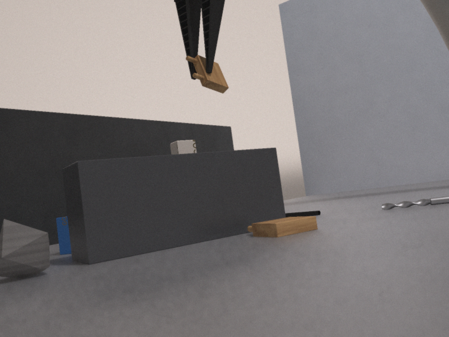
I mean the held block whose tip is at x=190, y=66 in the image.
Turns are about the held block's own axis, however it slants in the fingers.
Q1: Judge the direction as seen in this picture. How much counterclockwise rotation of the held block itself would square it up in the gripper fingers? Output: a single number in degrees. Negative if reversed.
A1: -25.3

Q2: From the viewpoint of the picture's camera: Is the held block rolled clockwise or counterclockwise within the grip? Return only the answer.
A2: counterclockwise

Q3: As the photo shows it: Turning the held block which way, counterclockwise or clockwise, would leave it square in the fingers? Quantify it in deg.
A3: 25.3 degrees clockwise

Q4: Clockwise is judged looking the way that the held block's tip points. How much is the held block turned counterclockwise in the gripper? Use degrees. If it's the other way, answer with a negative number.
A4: -25.3
